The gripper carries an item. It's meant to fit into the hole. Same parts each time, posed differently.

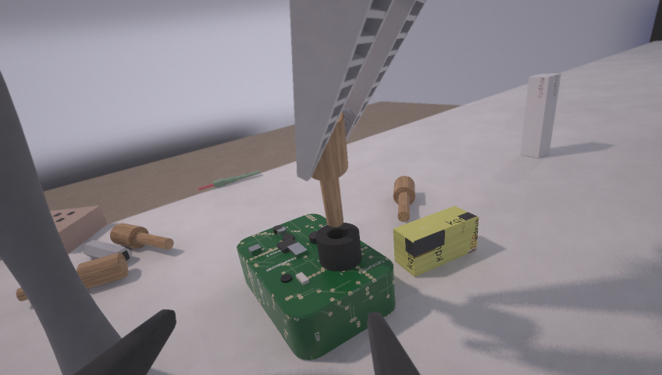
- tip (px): (335, 220)
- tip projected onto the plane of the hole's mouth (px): (336, 232)
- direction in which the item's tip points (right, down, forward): [0.11, 0.69, 0.71]

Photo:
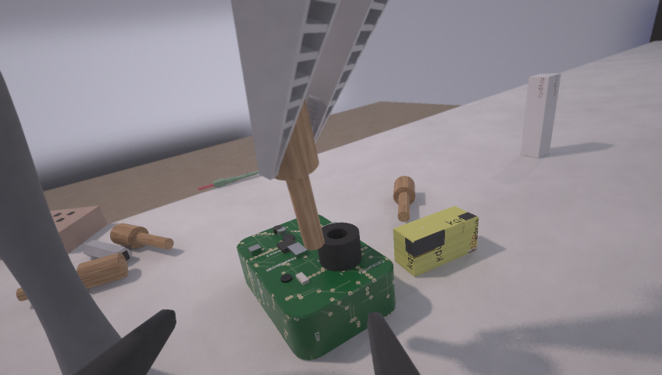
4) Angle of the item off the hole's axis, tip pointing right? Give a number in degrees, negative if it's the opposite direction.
+3.7
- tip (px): (314, 243)
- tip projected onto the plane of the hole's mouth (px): (318, 270)
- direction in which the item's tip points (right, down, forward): [0.18, 0.83, 0.53]

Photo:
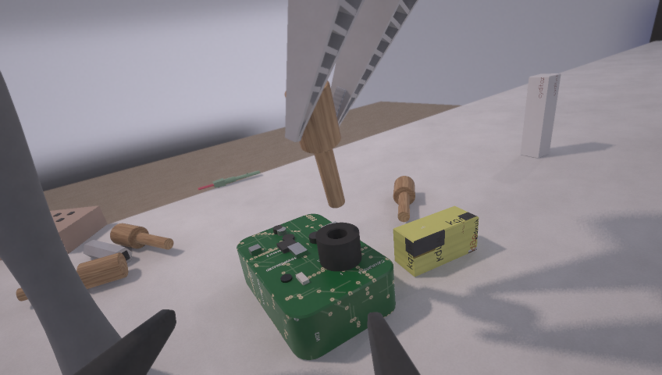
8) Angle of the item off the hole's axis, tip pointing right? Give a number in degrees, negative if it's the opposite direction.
+5.7
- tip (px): (336, 202)
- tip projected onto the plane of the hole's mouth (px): (340, 229)
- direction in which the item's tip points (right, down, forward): [0.21, 0.74, 0.64]

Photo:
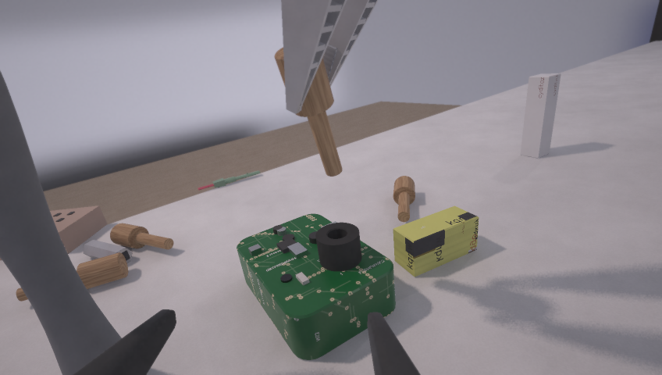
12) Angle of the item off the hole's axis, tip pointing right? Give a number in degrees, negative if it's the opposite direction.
+8.4
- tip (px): (334, 171)
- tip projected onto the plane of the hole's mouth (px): (340, 223)
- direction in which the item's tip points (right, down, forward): [0.26, 0.73, 0.63]

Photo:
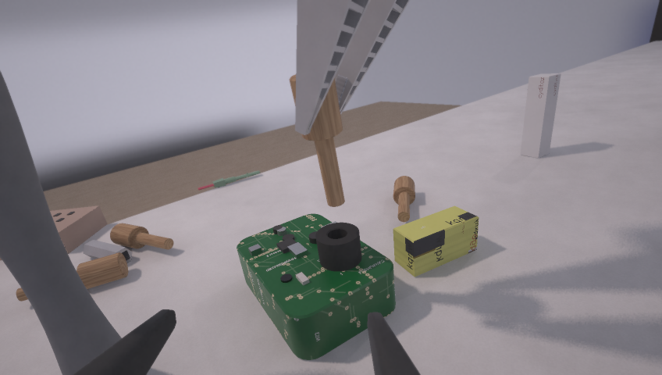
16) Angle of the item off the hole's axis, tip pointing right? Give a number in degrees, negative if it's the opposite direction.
+3.3
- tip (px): (336, 202)
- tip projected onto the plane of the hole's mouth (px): (340, 233)
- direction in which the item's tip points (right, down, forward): [0.18, 0.85, 0.49]

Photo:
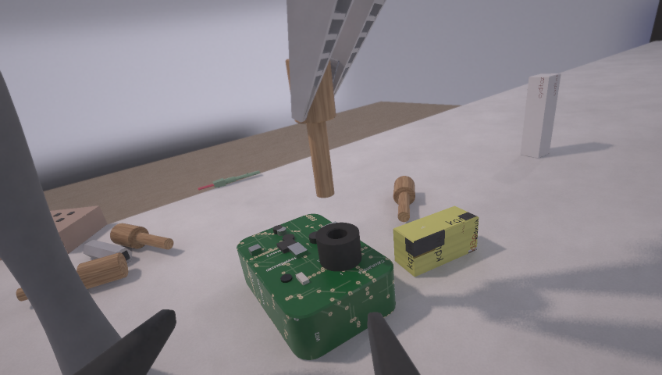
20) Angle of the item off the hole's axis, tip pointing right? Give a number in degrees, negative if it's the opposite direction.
-0.4
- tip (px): (325, 194)
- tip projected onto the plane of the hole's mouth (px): (331, 236)
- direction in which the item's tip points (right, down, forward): [0.12, 0.91, 0.41]
